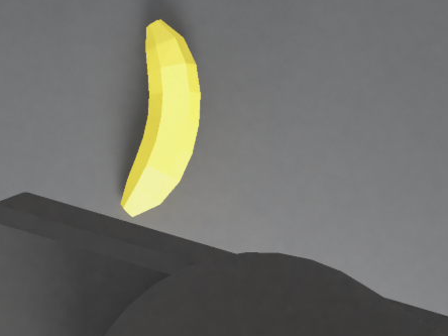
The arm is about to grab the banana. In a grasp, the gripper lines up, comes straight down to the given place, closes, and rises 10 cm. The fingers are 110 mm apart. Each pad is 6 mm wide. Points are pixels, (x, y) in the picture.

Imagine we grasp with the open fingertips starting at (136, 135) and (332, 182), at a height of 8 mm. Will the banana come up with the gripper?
Yes.
